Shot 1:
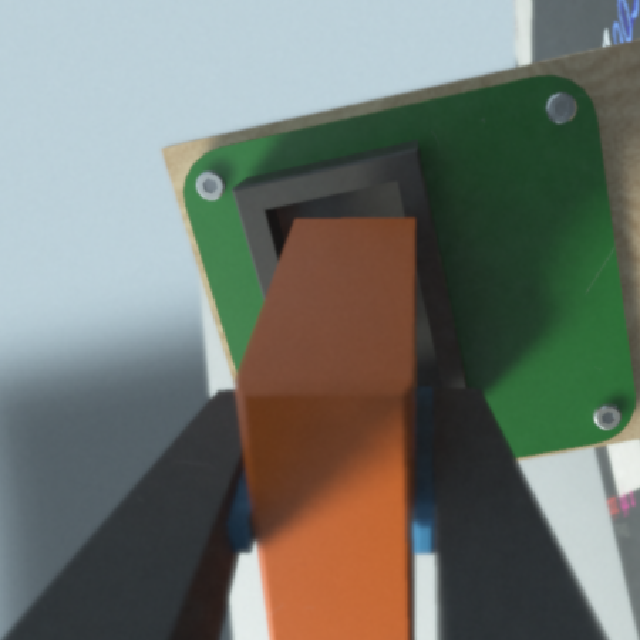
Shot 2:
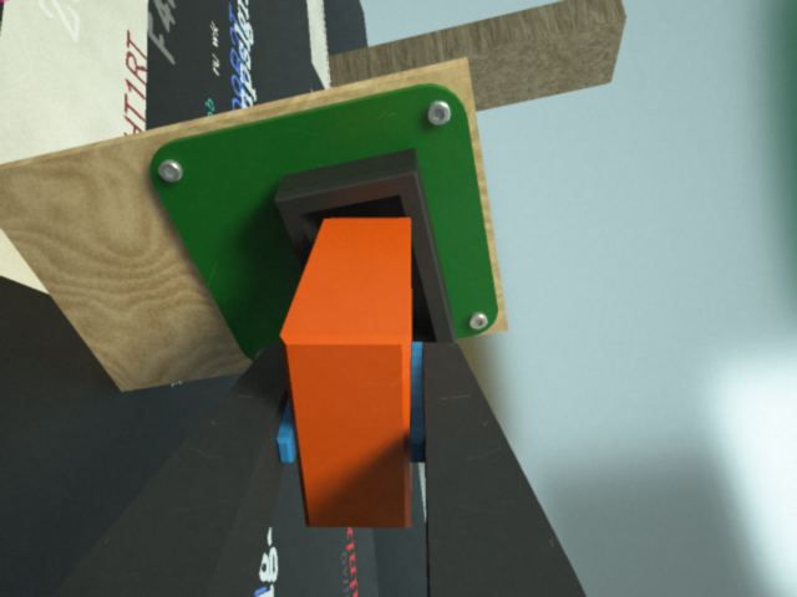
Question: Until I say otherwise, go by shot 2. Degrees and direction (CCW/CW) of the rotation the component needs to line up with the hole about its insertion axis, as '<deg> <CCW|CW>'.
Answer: 11.6 CCW
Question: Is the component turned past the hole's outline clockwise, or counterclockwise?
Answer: clockwise
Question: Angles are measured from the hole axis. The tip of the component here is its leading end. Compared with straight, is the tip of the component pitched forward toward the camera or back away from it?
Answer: The tip is pitched back away from the camera.
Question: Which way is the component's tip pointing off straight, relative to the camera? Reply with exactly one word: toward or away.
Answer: away
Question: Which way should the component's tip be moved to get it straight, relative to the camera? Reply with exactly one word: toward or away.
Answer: toward
